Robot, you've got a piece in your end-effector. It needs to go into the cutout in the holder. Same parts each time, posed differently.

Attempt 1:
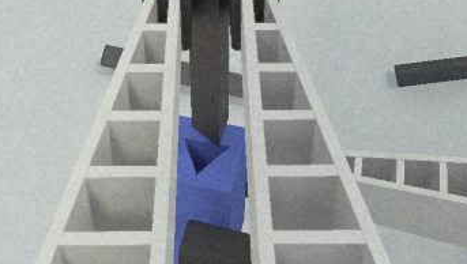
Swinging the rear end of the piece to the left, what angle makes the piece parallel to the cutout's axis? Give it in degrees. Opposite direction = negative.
0.0
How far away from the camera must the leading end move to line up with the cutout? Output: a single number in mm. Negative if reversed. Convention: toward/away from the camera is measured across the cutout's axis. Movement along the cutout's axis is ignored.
-3.4
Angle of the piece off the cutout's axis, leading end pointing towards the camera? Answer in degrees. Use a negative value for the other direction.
0.0
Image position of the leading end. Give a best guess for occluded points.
[213, 132]
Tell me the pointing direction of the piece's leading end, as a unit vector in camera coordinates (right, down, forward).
[0.01, 0.81, 0.59]
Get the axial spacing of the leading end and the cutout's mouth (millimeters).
1.7

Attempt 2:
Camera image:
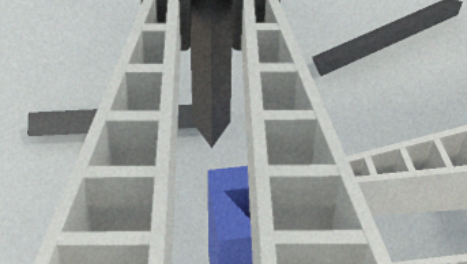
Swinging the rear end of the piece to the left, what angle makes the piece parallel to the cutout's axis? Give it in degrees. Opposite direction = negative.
0.0
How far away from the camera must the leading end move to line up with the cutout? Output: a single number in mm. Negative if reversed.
-9.2
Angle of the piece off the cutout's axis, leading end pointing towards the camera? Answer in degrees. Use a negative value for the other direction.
0.0
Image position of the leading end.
[211, 132]
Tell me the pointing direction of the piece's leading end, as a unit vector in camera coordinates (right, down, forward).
[0.01, 0.81, 0.59]
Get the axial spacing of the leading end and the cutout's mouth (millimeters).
8.1

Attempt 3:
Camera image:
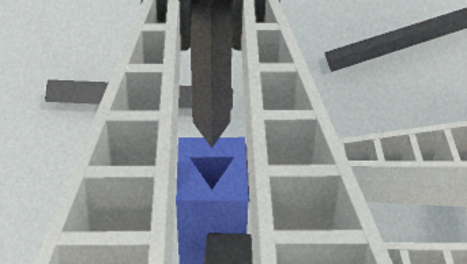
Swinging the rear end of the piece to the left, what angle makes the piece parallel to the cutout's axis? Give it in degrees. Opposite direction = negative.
0.0
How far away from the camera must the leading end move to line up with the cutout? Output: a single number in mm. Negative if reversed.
0.0
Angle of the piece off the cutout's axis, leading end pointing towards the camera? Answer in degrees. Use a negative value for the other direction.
0.0
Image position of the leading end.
[211, 132]
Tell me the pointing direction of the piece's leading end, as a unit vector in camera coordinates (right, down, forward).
[0.01, 0.81, 0.59]
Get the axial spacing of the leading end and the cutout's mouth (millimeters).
10.7

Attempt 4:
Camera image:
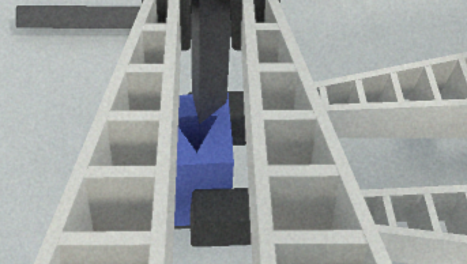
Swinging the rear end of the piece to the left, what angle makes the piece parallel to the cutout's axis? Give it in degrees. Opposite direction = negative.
0.3
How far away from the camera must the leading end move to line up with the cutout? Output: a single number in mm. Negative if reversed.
-4.1
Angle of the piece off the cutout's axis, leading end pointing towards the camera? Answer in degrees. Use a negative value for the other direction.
-0.1
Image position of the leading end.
[205, 107]
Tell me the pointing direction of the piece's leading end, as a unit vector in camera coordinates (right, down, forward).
[-0.01, 0.68, 0.74]
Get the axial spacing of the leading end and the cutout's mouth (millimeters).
0.9

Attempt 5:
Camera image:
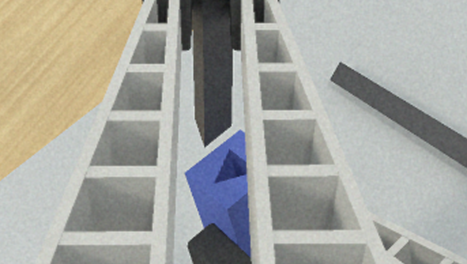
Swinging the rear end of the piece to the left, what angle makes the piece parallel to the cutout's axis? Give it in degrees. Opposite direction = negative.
11.3
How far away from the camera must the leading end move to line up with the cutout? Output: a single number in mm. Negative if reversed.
1.5
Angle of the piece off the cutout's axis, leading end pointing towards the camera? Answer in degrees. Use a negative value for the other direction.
-7.5
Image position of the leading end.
[210, 132]
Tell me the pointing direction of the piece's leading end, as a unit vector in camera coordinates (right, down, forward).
[0.01, 0.81, 0.59]
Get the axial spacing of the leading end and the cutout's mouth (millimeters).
12.5

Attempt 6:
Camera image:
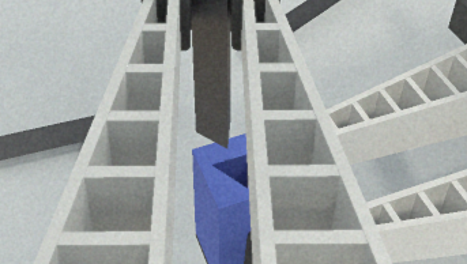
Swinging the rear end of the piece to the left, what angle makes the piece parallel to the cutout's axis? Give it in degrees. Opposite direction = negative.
-0.2
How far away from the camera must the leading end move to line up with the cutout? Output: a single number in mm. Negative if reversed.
1.3
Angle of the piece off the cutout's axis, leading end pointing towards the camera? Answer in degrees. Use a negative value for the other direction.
0.3
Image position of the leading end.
[218, 135]
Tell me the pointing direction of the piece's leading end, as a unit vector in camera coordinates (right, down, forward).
[0.02, 0.82, 0.57]
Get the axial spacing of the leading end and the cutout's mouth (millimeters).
11.3

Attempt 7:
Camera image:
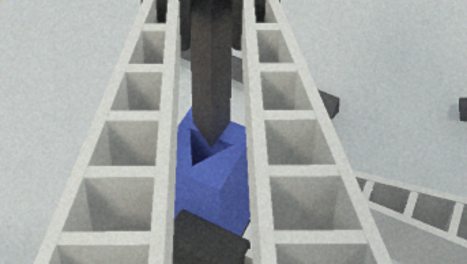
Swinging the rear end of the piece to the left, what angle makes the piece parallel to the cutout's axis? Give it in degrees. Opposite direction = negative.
0.0
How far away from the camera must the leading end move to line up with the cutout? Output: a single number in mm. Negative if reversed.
-2.2
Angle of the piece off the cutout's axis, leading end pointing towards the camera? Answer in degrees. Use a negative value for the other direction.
0.0
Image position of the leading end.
[211, 132]
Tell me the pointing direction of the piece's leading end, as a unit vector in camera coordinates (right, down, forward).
[0.01, 0.81, 0.59]
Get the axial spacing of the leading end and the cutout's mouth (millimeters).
1.3

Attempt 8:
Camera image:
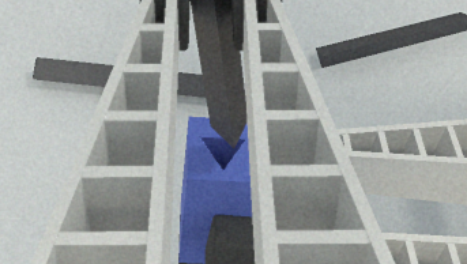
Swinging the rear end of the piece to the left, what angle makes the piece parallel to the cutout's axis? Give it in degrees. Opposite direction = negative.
-10.9
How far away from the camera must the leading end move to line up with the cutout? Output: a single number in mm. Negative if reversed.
1.3
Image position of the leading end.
[231, 133]
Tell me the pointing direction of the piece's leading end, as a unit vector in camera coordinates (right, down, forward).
[0.11, 0.81, 0.58]
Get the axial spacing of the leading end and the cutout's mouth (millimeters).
6.3
